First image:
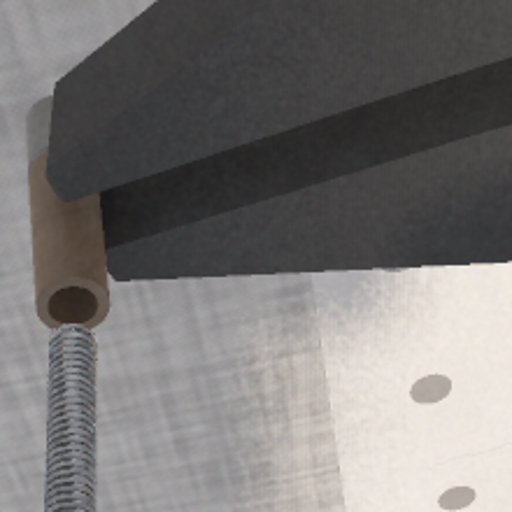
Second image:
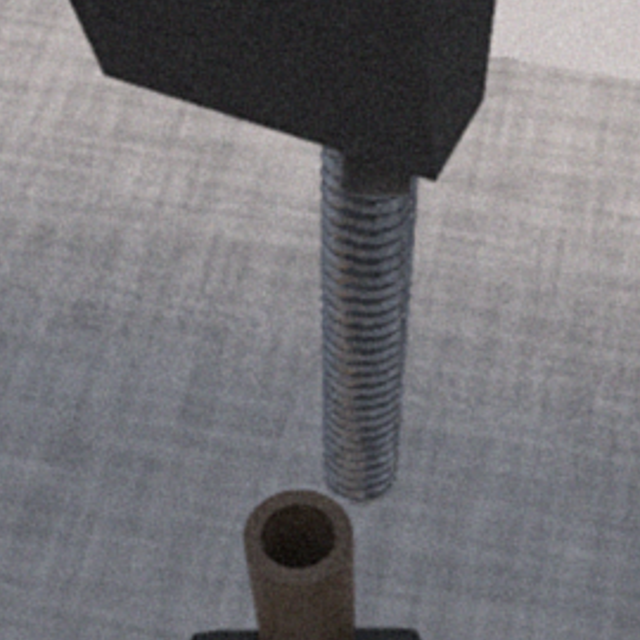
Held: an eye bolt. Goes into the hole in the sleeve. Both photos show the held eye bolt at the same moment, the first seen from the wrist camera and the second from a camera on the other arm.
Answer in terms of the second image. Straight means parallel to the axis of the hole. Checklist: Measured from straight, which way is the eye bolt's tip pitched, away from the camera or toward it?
The tip is pitched 3.5° toward the camera.

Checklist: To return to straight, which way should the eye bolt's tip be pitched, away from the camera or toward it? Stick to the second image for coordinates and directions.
The tip should be pitched 3.5° away from the camera.

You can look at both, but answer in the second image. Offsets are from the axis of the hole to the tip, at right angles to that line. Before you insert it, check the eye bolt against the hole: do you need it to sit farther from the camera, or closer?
Farther

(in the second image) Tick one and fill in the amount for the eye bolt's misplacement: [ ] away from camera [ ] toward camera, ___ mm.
Toward camera, 1.9 mm

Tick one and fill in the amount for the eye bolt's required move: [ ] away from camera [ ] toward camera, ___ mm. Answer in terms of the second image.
Away from camera, 1.9 mm

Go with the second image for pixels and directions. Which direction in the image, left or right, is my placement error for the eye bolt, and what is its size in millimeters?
Right, 4.5 mm

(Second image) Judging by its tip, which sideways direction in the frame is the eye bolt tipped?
Left
